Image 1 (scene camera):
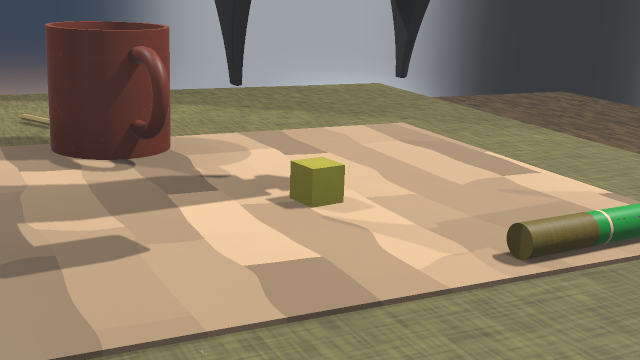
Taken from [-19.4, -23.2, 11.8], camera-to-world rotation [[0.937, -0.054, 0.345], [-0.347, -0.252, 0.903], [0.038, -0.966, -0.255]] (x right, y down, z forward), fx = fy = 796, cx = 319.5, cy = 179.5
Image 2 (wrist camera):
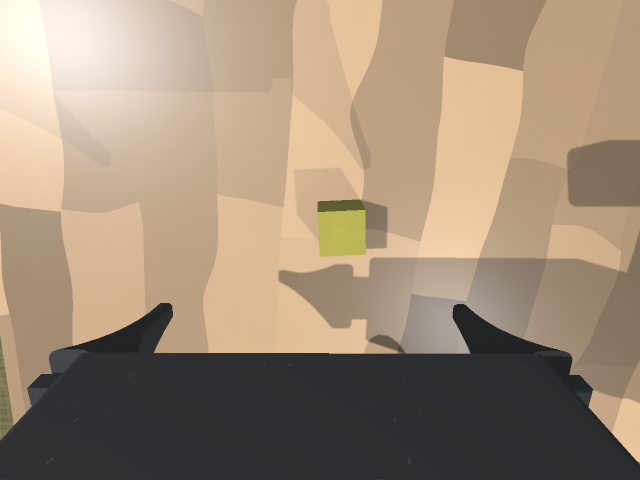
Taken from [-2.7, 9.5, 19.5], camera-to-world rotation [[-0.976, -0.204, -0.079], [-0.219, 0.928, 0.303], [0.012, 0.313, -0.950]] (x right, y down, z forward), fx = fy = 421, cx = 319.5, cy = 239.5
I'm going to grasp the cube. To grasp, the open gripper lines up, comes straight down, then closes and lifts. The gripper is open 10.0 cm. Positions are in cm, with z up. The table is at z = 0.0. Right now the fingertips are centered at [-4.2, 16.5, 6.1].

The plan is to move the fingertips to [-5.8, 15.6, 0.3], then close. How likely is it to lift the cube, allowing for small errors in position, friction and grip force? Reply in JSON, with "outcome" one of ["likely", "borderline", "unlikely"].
{"outcome": "borderline"}
